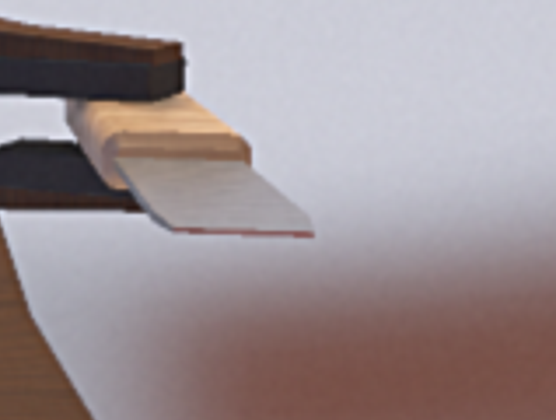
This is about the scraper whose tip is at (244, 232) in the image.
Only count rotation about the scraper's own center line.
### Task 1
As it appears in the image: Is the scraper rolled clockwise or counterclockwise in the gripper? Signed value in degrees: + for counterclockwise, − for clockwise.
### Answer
-3
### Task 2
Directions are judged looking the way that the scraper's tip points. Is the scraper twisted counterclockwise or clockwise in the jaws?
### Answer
Counterclockwise
